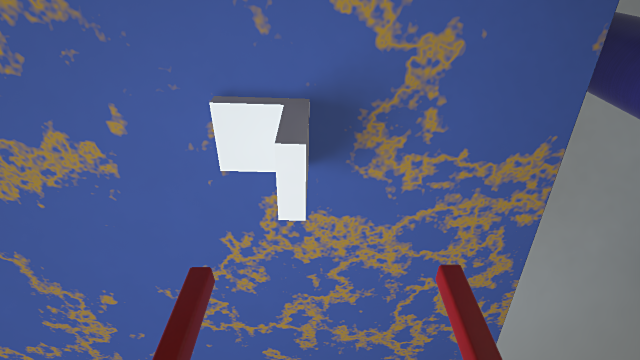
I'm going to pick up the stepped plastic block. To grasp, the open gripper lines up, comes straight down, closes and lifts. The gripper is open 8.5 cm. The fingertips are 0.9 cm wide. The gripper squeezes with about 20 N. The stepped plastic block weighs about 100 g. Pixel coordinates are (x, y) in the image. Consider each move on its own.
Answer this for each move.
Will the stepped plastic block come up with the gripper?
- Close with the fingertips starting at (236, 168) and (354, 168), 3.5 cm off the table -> Yes.
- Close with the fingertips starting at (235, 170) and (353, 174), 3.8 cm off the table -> Yes.
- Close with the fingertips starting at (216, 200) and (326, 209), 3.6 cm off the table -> No.
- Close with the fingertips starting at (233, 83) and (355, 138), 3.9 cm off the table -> No.
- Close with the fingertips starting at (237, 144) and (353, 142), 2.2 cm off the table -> Yes.
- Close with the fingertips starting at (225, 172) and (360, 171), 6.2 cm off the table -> Yes.
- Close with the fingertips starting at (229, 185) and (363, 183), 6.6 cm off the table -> Yes.
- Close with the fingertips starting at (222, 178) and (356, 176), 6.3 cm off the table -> Yes.
